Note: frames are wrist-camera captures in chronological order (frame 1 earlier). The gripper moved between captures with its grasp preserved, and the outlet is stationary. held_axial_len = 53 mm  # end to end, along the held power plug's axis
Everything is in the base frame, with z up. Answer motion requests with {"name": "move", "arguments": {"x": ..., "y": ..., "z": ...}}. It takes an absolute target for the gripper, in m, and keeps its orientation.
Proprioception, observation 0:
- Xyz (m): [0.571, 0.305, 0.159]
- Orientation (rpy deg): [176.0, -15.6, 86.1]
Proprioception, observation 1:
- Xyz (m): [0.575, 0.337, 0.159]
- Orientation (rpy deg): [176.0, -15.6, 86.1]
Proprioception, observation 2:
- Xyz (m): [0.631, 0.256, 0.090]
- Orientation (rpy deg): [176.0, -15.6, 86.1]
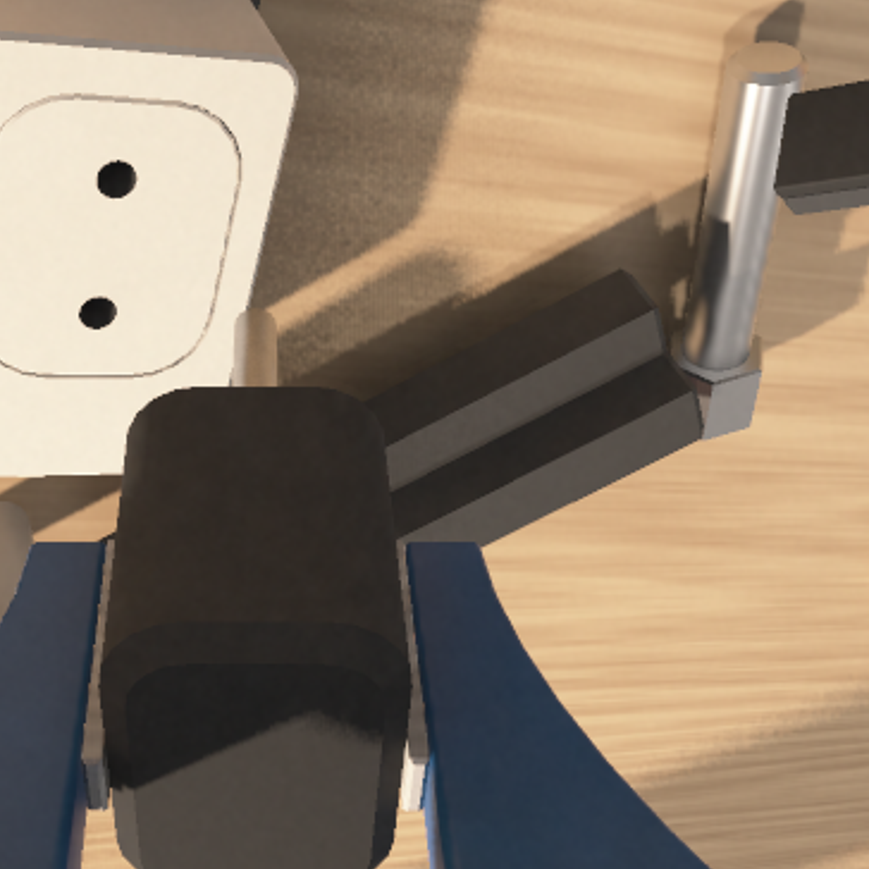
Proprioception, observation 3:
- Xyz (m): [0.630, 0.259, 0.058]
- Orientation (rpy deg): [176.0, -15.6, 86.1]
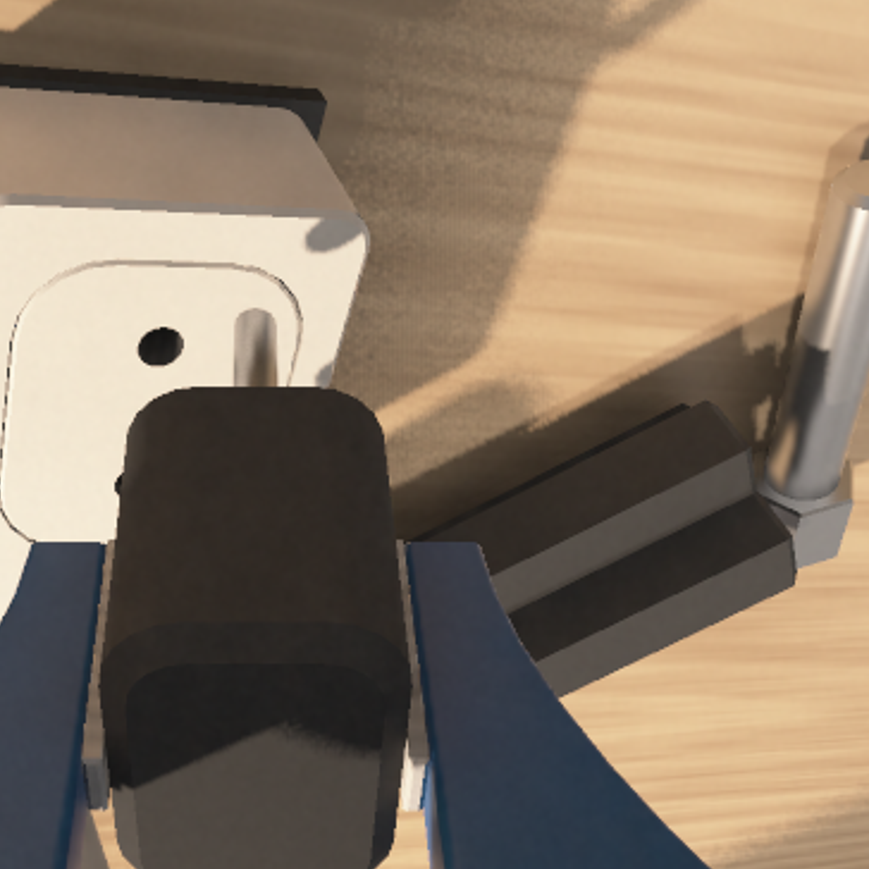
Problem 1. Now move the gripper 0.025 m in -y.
{"name": "move", "arguments": {"x": 0.630, "y": 0.234, "z": 0.058}}
